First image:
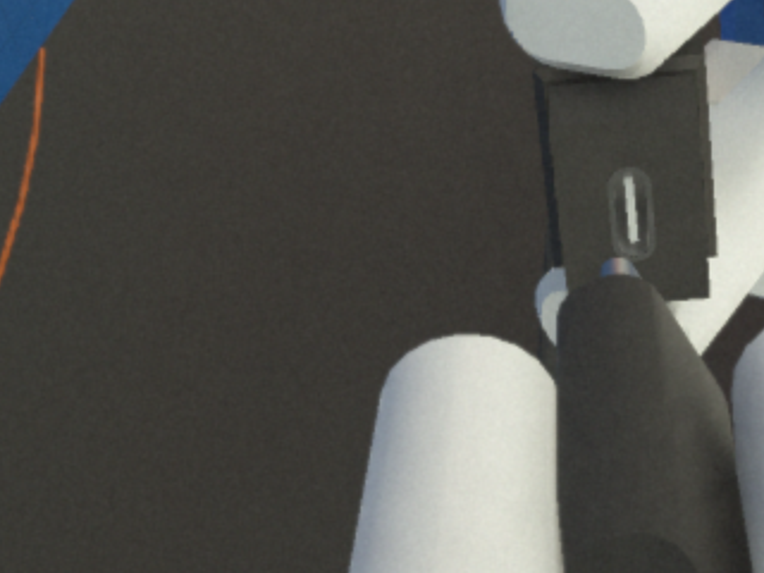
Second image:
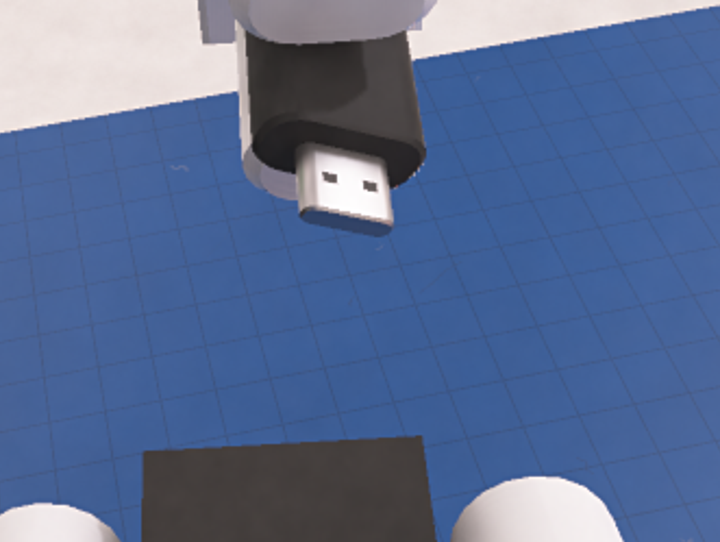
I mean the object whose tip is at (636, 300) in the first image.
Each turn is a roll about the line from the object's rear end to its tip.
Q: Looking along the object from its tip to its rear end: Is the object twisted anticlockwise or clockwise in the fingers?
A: Clockwise

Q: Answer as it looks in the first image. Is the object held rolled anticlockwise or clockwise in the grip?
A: Anticlockwise

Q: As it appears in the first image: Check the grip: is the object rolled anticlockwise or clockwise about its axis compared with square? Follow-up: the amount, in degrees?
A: Anticlockwise, 24.4°

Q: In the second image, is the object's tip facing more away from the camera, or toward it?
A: Toward

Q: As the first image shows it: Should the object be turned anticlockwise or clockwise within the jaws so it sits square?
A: Clockwise
